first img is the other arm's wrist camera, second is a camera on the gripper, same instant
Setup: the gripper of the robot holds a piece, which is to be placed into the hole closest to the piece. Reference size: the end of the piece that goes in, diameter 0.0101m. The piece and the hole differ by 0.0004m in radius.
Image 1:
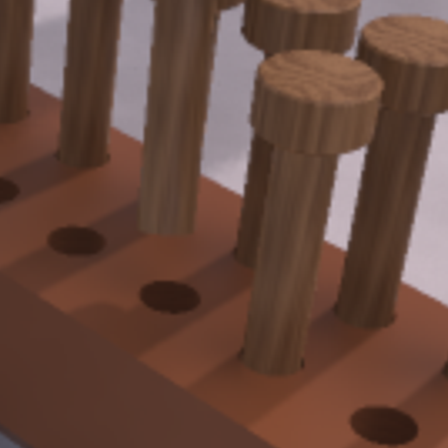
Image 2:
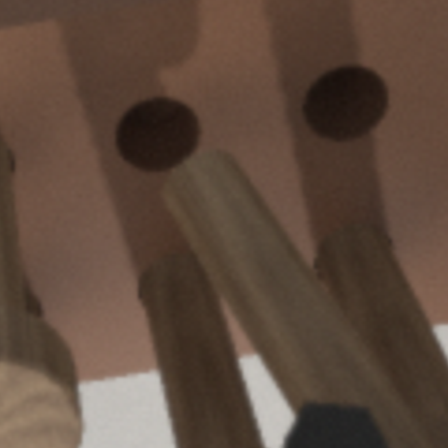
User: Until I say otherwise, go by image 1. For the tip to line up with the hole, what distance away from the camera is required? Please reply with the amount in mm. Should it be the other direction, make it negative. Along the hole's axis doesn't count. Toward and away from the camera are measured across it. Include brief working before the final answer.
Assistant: Image 1: tip at x=165, y=229, hole at x=169, y=296
Image 2: tip at x=201, y=182, hole at x=158, y=135
Let g be the gap along the axis, d the offset away from image 1's camera, and s the offset to the right in image 1
s ≈ -2.2 mm
In image 1 it looks 11.4 mm out along the axis: 0.86 g + 0.52 d = 11.4
In image 2 it looks 3.4 mm across the axis (right is positive): 0.56 d - 0.83 s = 3.4
Solving: g = 11.6 mm, d = 2.8 mm
Answer: -2.8
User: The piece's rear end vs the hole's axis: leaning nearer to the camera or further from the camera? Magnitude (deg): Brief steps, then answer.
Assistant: If it were straight, the piece would be seen about 61° from end-on
It's seen about 80° from end-on
Its rear end leans 80 - 61 = 19° further from the camera, so its tip points nearer to the camera
Answer: further, 19°
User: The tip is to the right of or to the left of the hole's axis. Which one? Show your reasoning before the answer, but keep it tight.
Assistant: Tip at x=165, y=229, hole at x=169, y=296
Gap along the axis ≈ 11.5 mm
Pushed straight in, it lands at x=158, y=286
Its miss has a component of 12.2 px to the left
Scale that way ≈ 5.67 px/mm
Offset = 12.2 / 5.67 = 2.2 mm
Answer: left
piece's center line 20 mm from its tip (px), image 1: x=175, y=113
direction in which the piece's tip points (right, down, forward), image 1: [-0.06, 0.95, 0.32]
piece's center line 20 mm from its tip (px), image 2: x=276, y=297
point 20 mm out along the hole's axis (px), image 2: x=182, y=220
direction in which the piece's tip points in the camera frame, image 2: [-0.31, -0.61, 0.73]
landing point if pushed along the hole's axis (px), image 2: x=186, y=135
